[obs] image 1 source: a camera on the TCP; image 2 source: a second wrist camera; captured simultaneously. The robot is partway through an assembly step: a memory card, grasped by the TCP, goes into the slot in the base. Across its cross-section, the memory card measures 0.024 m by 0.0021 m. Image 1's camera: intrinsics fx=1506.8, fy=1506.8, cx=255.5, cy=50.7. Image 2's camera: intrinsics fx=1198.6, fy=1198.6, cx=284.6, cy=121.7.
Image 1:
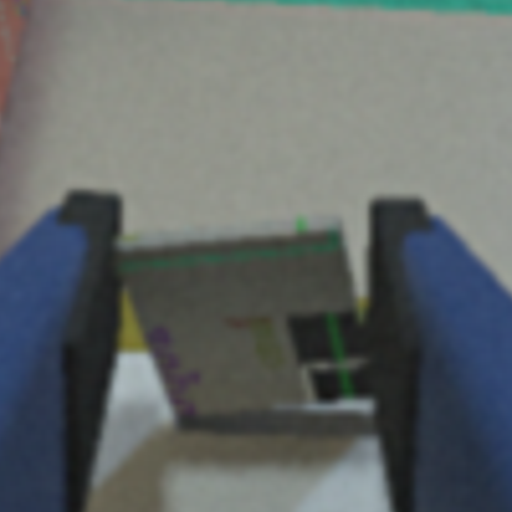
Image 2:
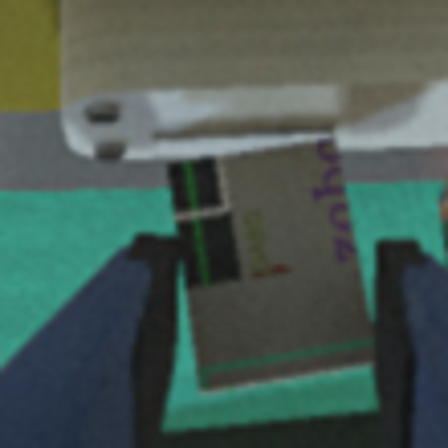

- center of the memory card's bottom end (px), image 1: [274, 401]
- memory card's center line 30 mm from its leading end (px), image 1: [227, 243]
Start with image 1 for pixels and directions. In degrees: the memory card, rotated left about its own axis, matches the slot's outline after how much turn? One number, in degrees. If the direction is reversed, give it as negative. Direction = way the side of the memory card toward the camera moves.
4
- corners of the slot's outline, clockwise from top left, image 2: [152, 132], [336, 124], [333, 133], [153, 141]
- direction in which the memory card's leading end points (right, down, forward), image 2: [-0.17, -0.93, 0.33]
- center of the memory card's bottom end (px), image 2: [251, 151]
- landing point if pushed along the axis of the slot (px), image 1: [275, 411]
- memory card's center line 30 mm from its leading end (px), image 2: [287, 364]
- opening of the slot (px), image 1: [281, 422]
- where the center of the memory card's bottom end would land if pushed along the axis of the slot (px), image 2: [250, 136]
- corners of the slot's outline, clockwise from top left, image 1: [176, 405], [391, 411], [390, 439], [172, 432]
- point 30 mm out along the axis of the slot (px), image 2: [258, 347]
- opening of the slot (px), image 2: [244, 133]
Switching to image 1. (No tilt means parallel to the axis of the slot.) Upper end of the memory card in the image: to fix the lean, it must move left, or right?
right
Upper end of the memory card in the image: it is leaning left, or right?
left
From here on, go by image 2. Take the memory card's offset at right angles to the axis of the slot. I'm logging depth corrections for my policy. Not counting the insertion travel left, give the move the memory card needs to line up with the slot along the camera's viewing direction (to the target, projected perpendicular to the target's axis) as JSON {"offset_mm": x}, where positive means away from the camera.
{"offset_mm": -1.4}
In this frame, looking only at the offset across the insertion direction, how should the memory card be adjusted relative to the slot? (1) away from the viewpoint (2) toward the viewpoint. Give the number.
2
